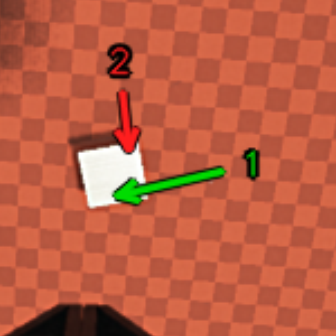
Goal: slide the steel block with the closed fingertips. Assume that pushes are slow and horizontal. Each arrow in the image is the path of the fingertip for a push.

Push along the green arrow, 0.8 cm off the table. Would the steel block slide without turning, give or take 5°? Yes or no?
No
